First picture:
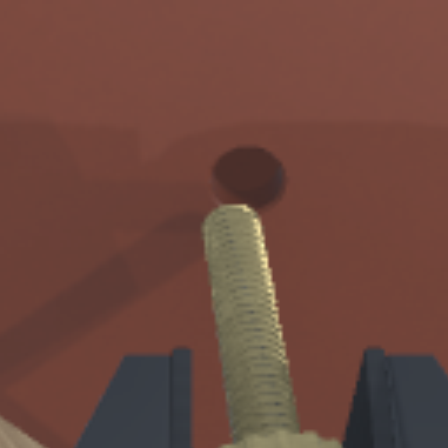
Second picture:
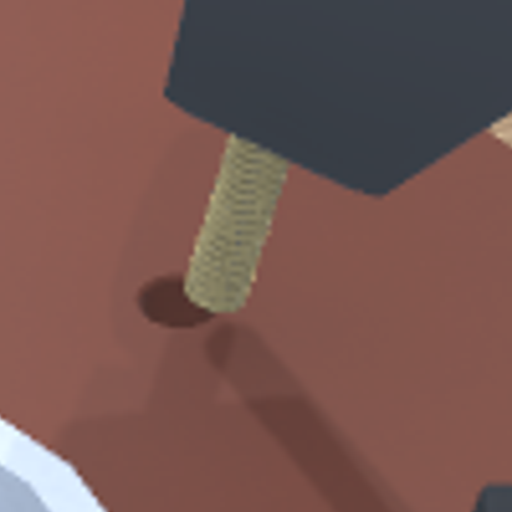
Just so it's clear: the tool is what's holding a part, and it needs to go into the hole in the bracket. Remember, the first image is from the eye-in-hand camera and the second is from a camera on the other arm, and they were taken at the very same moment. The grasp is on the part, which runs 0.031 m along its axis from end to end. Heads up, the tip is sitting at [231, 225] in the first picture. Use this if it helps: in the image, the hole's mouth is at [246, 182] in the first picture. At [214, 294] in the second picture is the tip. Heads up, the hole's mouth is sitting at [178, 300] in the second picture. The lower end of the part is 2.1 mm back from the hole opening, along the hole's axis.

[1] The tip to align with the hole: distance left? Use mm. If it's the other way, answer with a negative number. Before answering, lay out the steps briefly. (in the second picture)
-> Tip at [214, 294], hole at [178, 300]
Gap along the axis ≈ 2.1 mm
Pushed straight in, it lands at [213, 315]
Its miss has a component of 35.1 px right
Scale that way ≈ 12.81 px/mm
Offset = 35.1 / 12.81 = 2.7 mm
Final answer: +2.7
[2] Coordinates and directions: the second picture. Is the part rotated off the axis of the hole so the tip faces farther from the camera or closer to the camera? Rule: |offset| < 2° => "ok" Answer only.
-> closer
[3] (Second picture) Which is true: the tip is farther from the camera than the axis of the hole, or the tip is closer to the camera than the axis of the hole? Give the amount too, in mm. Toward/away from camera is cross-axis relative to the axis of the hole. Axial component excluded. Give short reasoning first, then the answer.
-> The second picture: tip at [214, 294], hole at [178, 300]
The first picture: tip at [231, 225], hole at [246, 182]
Let g be the gap along the axis, d the offset away from the second picture's camera, and s the offset to the right in the second picture
s ≈ 2.7 mm
In the second picture it looks 0.6 mm out along the axis: 0.78 g + 0.63 d - 0.01 s = 0.6
In the first picture it looks -1.6 mm across the axis (right is positive): 1.0 d + 0.02 s = -1.6
Solving: g = 2.1 mm, d = -1.7 mm
Final answer: 1.7 mm closer
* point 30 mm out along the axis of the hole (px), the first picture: [266, 406]
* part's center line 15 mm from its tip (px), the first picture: [252, 355]
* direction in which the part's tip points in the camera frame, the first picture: [-0.08, -0.71, 0.70]
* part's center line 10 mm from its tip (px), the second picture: [247, 189]
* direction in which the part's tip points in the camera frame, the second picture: [-0.16, 0.75, 0.64]
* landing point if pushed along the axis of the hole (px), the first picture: [230, 212]
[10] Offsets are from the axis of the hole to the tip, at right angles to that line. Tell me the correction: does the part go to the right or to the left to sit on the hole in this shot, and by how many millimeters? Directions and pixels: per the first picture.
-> To the right, 1.5 millimeters
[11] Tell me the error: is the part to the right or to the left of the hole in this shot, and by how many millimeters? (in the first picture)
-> To the left, 1.5 millimeters
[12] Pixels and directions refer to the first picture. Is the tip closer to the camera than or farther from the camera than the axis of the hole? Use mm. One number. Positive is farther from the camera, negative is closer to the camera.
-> +2.8
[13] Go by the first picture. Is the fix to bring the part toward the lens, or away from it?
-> Toward the lens, 2.8 mm.
